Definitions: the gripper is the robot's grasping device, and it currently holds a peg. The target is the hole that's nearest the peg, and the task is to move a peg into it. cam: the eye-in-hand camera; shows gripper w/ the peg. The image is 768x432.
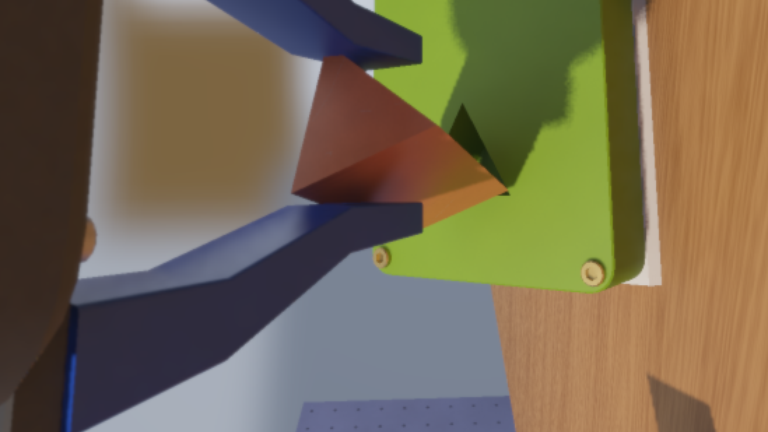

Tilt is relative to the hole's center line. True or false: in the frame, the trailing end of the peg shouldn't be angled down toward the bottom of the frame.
False
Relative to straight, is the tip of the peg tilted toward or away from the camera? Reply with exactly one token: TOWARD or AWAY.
AWAY
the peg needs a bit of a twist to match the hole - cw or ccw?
cw
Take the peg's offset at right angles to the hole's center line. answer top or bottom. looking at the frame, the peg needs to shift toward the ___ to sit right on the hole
top
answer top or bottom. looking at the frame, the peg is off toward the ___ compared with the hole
bottom
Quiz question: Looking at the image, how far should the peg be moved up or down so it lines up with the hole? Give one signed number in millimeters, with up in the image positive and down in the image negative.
+5.9 mm
